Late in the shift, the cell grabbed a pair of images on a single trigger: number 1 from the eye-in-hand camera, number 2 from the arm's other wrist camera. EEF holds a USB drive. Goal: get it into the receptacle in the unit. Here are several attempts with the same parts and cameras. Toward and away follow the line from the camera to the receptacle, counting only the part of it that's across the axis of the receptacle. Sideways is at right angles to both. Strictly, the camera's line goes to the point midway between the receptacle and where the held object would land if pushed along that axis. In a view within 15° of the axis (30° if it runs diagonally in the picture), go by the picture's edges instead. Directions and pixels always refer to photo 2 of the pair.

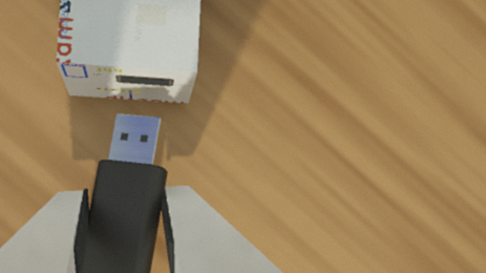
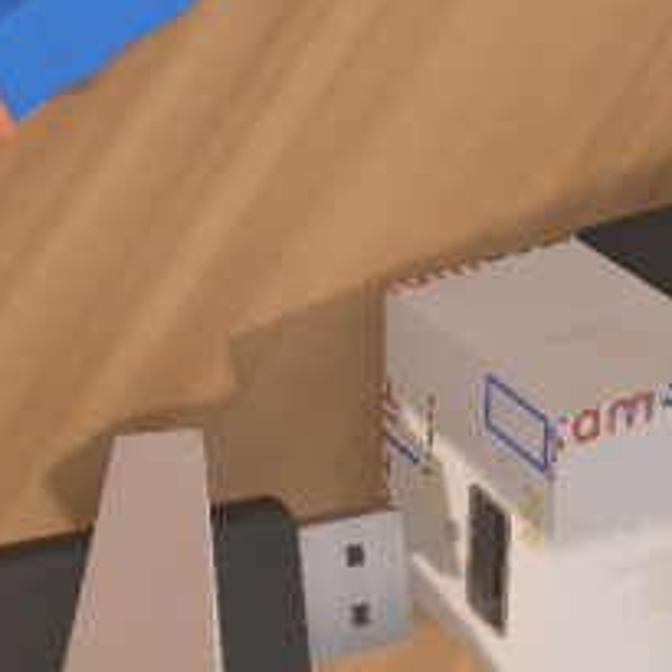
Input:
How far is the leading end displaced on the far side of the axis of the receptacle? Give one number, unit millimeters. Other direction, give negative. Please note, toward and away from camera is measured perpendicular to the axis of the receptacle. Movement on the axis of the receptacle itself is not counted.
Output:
1.6
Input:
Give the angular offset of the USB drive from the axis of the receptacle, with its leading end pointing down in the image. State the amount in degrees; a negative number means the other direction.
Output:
5
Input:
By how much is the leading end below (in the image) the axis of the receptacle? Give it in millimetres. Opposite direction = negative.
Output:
-1.8
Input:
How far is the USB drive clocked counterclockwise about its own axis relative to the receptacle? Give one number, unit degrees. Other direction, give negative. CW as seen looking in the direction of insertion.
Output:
23
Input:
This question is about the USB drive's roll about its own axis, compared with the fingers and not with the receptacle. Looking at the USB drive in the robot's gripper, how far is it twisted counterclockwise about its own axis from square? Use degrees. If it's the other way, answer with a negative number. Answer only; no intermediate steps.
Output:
23

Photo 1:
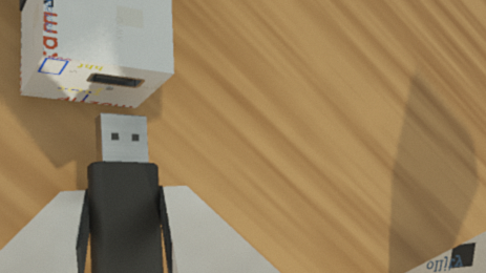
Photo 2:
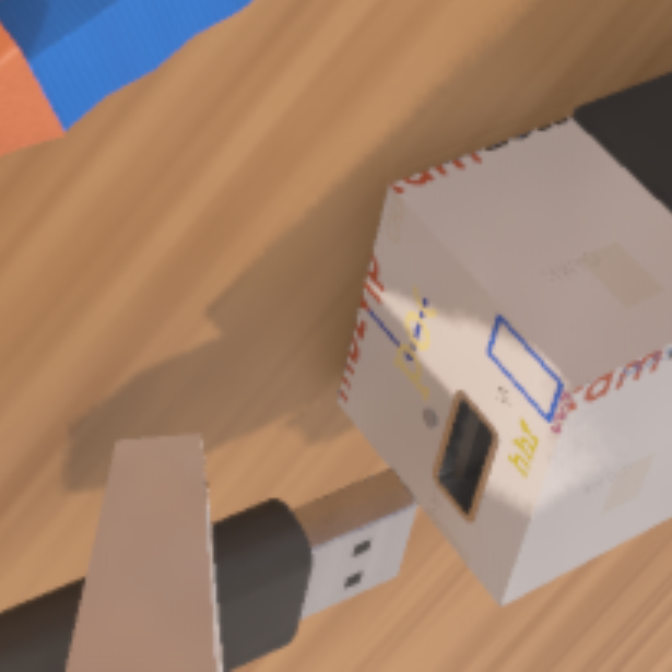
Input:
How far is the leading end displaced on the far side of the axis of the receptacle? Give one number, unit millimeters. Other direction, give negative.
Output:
-1.1
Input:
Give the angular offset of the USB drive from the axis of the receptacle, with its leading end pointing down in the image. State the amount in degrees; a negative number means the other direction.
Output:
2
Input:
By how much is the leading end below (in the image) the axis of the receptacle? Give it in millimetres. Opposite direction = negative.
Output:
2.6
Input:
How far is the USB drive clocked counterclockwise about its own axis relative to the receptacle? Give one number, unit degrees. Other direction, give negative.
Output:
-2
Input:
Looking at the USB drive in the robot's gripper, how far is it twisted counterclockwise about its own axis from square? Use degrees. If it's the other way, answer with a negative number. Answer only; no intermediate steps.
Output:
-23

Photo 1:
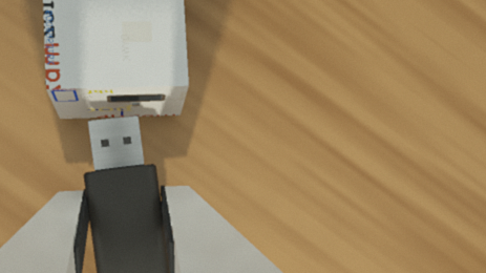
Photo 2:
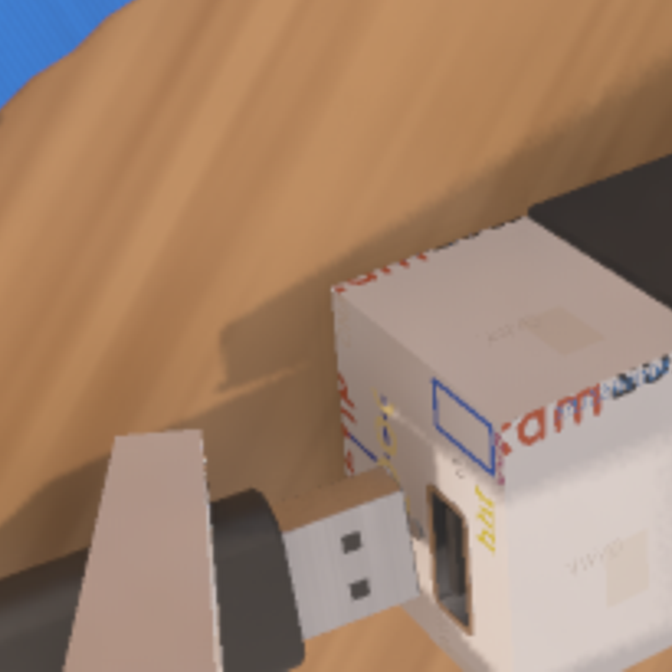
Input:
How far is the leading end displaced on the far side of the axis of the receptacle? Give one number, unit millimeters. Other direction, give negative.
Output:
-4.1
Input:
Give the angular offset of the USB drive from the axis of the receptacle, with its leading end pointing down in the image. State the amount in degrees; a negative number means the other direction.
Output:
3
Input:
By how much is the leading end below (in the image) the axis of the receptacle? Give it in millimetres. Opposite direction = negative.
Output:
-4.0
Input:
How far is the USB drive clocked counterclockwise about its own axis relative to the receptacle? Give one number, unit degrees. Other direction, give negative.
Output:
1
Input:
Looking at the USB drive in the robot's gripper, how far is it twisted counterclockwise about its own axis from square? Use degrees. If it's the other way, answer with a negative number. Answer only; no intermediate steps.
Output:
0

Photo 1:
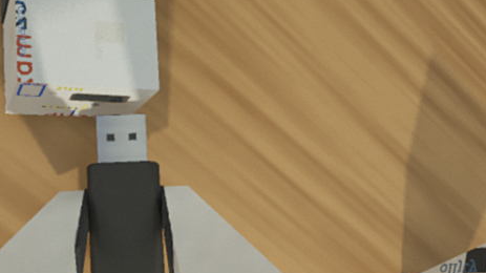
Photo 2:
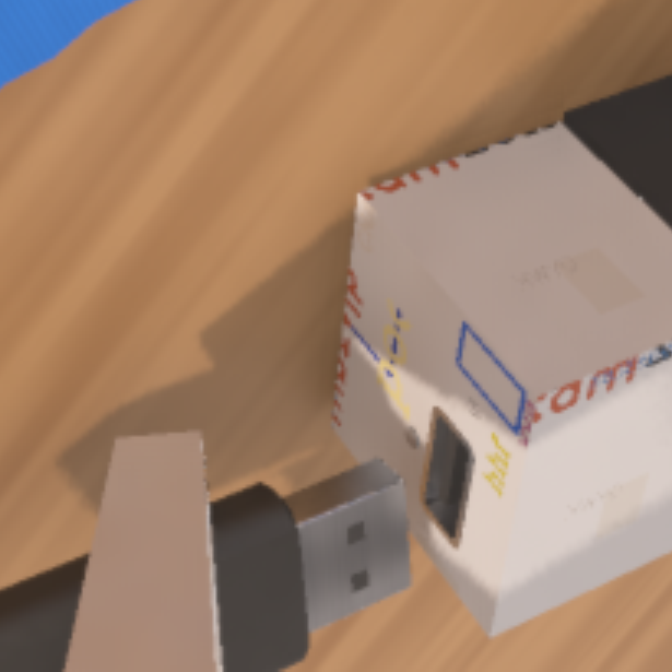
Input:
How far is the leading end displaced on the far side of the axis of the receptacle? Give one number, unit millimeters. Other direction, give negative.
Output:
5.3
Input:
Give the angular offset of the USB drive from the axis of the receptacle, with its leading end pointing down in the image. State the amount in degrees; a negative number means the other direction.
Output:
0
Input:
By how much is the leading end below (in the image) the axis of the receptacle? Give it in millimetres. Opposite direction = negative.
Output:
1.8
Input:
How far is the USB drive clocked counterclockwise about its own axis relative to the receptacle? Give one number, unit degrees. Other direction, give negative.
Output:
17
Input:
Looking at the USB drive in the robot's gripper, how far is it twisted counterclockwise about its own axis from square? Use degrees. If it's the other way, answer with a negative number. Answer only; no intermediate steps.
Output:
0

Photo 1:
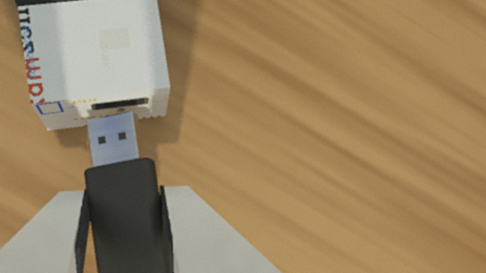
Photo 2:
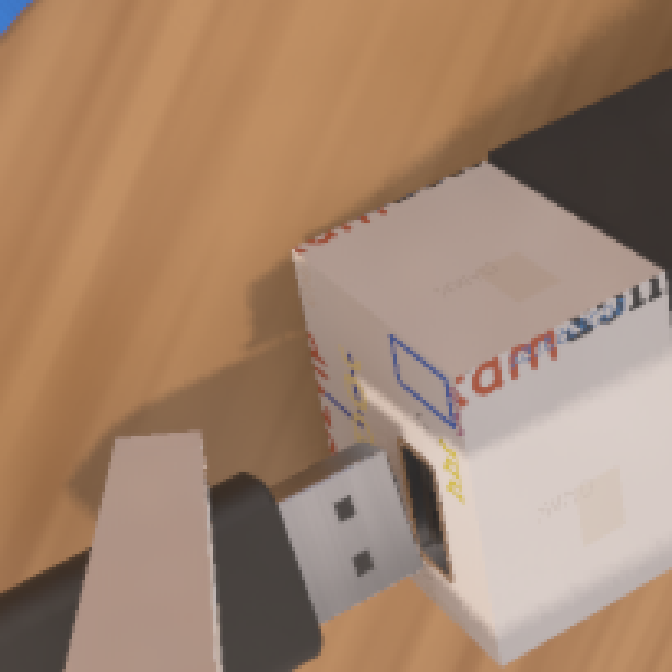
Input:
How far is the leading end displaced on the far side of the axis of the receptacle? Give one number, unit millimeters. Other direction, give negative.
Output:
-1.6
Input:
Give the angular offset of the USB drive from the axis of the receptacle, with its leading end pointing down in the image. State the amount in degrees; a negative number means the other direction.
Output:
0
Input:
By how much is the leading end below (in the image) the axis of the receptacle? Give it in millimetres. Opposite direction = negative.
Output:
-1.9
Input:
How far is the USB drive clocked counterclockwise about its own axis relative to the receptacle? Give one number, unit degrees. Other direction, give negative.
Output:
19
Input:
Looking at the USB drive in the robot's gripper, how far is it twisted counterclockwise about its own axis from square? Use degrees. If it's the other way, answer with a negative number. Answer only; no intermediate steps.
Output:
19
